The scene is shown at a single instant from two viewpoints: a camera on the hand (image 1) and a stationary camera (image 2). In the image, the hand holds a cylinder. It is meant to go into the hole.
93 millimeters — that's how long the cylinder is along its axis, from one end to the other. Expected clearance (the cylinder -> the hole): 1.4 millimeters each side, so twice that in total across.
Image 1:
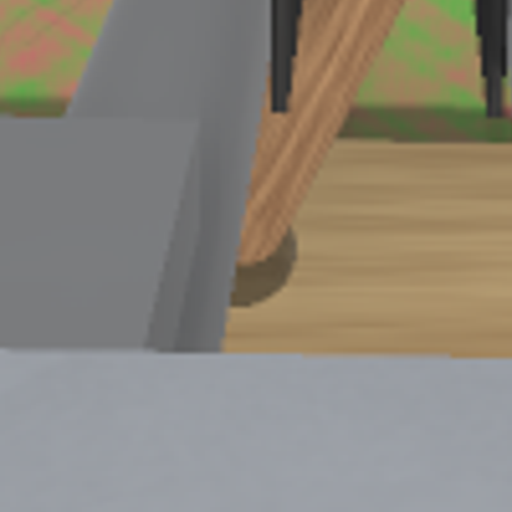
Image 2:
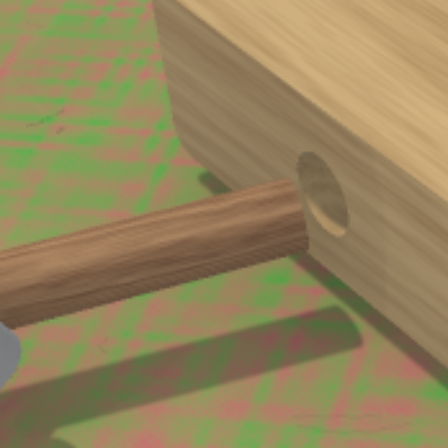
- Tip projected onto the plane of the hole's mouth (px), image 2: [323, 202]
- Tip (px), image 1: [237, 217]
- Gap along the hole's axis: 6 mm
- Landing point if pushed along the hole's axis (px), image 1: [239, 239]
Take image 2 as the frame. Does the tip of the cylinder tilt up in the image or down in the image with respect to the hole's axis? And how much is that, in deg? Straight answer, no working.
Down, 9°
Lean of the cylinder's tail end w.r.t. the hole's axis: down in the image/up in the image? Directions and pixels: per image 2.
Up
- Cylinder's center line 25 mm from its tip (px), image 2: [165, 248]
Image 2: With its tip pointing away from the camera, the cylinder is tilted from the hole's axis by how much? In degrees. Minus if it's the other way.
-13
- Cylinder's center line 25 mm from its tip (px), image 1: [283, 120]
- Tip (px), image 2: [297, 214]
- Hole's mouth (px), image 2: [322, 193]
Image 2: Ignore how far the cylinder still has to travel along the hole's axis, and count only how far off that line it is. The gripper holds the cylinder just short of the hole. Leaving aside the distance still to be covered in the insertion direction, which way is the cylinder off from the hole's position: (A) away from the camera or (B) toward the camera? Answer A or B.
A
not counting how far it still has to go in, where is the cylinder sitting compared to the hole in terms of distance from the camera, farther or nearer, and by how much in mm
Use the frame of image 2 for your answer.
farther, 1 mm
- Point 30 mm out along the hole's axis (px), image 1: [228, 134]
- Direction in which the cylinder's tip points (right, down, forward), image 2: [0.92, -0.28, 0.26]
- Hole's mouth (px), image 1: [238, 252]
